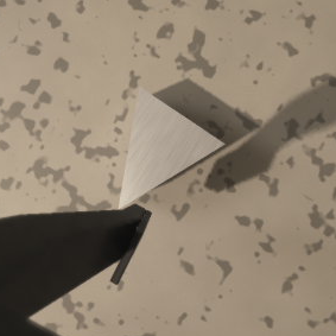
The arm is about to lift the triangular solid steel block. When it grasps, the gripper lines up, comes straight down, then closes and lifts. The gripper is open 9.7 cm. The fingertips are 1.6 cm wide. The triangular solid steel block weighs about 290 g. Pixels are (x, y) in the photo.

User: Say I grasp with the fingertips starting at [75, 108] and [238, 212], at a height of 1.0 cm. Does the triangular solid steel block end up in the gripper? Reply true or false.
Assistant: true
